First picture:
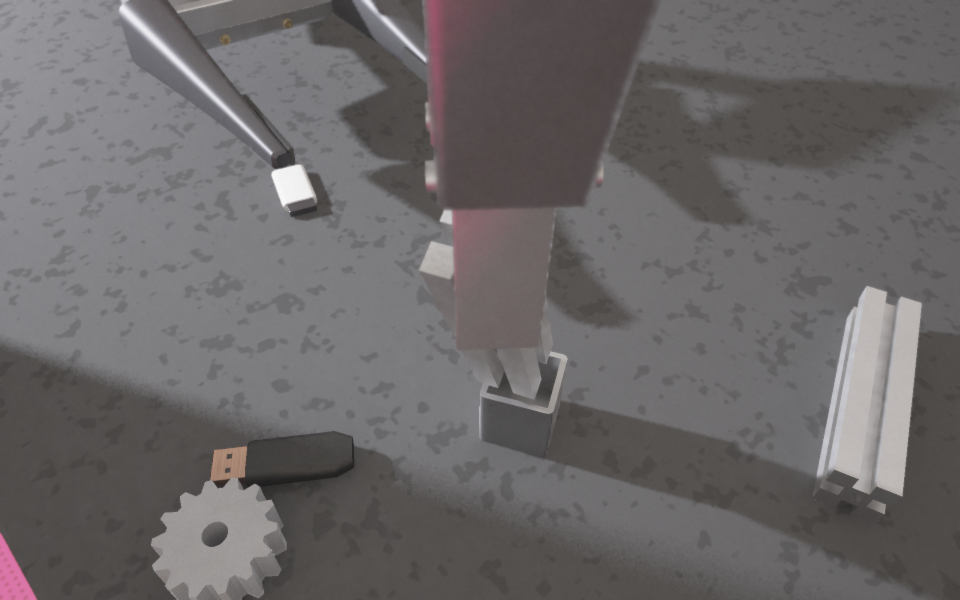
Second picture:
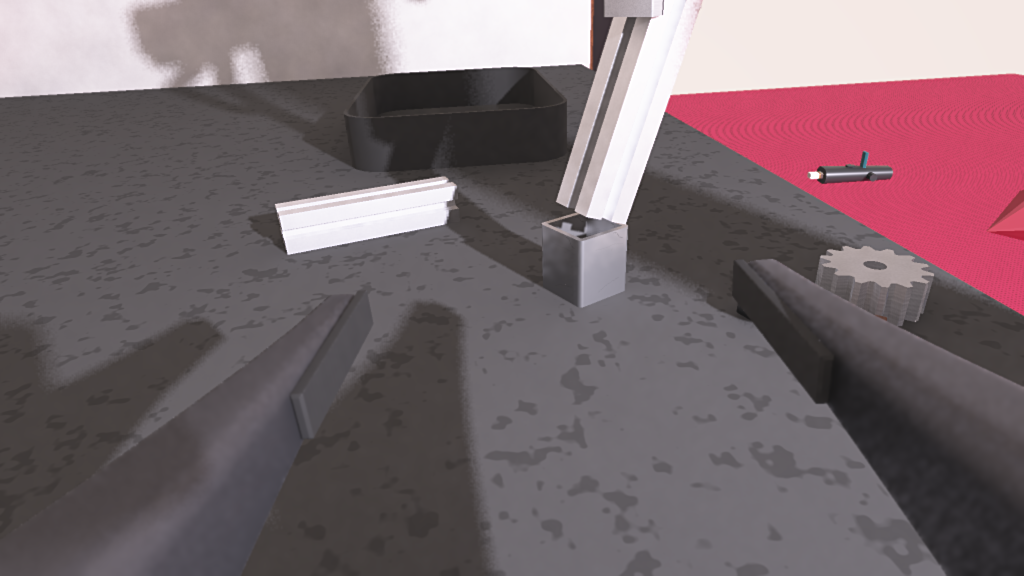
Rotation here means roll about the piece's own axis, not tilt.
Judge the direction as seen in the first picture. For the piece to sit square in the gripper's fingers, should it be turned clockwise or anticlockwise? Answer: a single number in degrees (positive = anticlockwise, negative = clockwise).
26
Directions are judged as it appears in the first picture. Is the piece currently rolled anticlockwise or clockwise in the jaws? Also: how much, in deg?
Clockwise, 26°
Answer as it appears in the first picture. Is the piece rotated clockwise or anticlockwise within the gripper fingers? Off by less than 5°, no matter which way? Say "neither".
Clockwise
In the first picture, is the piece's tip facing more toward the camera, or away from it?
Away
